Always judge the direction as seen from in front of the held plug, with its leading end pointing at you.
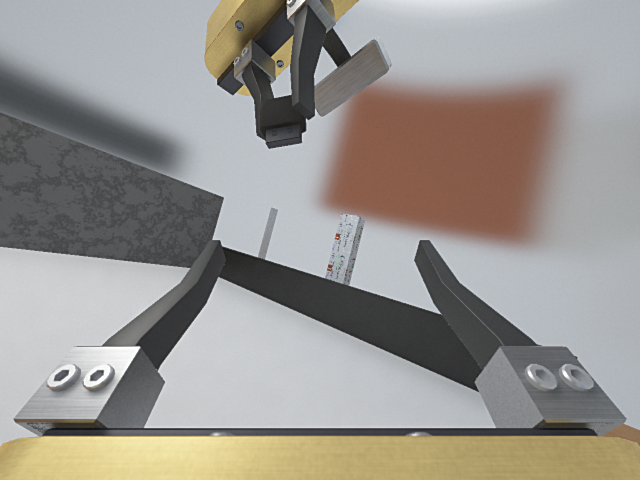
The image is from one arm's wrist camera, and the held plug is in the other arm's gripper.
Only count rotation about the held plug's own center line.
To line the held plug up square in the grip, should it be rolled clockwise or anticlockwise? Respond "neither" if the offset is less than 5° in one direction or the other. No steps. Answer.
Anticlockwise
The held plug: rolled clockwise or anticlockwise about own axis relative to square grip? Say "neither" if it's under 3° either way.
Clockwise
